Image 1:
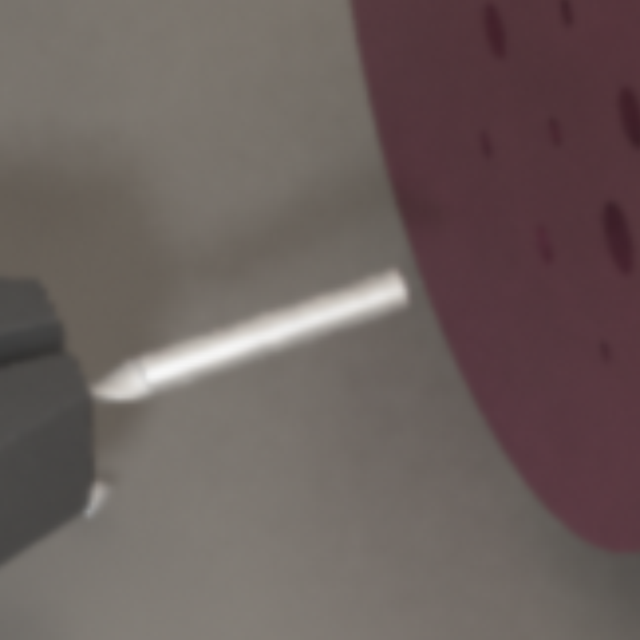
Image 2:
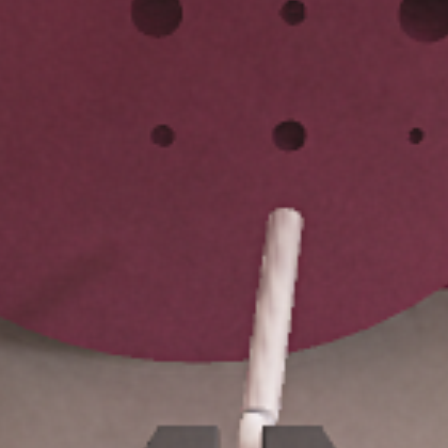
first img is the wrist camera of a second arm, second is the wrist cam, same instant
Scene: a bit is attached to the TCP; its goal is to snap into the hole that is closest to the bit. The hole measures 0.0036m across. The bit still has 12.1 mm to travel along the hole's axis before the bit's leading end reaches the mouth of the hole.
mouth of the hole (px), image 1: (544, 245)
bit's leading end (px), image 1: (407, 285)
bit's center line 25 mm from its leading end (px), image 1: (124, 382)
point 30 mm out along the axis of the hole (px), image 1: (207, 327)
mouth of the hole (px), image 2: (289, 136)
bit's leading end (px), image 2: (285, 217)
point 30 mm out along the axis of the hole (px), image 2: (297, 321)
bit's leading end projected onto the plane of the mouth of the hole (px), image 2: (283, 149)
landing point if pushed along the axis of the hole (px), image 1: (540, 253)
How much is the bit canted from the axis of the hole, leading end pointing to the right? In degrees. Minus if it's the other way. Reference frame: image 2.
8
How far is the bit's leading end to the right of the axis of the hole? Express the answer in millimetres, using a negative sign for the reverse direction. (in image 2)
-0.7
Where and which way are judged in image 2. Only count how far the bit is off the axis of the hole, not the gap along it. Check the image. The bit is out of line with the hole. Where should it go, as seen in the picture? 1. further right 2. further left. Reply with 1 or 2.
1
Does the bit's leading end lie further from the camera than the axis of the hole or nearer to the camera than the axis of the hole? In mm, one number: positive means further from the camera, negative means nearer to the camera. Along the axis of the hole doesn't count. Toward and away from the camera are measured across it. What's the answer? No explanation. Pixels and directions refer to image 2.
1.5
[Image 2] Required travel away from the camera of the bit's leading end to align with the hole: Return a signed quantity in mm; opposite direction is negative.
-1.5
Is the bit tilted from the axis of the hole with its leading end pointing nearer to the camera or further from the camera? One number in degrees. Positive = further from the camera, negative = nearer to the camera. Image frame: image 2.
-15
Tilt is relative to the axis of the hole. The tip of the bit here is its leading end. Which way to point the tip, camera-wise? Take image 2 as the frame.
Away from the camera.
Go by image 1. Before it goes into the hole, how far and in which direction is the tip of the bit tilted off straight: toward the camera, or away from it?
16° toward the camera
